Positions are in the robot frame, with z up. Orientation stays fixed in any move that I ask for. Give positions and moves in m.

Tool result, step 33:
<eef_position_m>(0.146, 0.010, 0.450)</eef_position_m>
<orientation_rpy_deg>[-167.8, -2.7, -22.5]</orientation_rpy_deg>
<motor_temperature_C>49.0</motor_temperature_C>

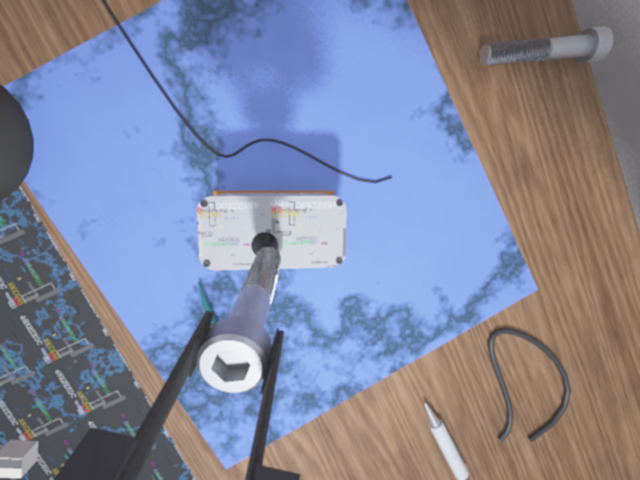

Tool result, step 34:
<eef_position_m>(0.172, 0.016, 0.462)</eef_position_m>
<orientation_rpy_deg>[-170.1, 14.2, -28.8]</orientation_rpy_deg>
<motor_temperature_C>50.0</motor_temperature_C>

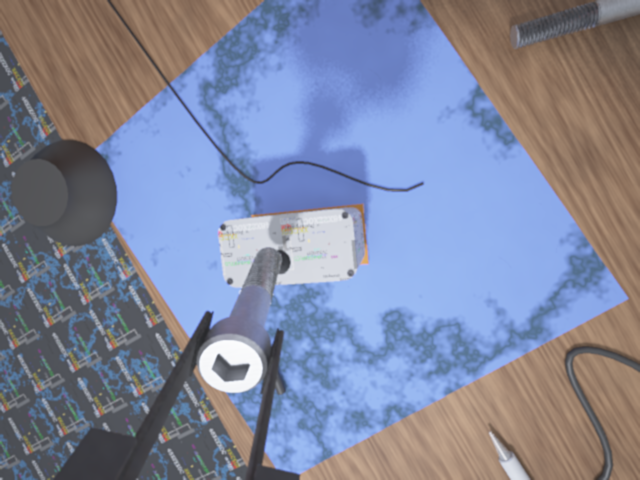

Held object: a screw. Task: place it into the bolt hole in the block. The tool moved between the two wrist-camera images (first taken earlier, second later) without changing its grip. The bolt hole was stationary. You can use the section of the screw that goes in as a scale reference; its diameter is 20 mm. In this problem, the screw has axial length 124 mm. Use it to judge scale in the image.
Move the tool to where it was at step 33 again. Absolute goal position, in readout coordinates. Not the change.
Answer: (0.146, 0.010, 0.450)
